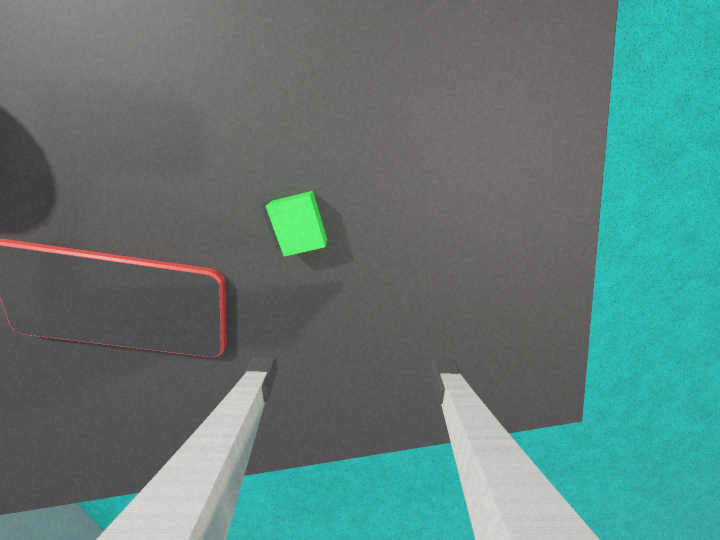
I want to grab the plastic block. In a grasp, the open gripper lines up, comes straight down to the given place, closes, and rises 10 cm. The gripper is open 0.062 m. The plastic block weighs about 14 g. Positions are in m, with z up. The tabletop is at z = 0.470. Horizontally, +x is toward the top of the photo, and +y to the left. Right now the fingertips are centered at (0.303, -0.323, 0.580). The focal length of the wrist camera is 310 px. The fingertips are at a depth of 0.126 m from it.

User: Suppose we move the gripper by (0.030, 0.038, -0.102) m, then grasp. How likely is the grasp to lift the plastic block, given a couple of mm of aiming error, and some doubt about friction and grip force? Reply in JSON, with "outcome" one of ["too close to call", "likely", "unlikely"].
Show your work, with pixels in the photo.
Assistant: Open fingertips: (251, 223) and (344, 225)
Their height above the table: 0.008 m
Way in: clear.
The fingers overlap it by 0.008 m from their tips.
Width at the pads: 0.030 m
Once gripped, the pads press on it about 15° from head-on.
Weight: about 14 g
Center of mass: (298, 223), 0.001 m horizontally from the middle of where it's gripped
The pads can hold that.
Answer: {"outcome": "likely"}

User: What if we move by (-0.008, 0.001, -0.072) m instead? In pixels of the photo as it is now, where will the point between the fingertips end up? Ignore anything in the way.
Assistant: (353, 297)

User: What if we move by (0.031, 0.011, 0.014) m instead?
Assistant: (319, 321)
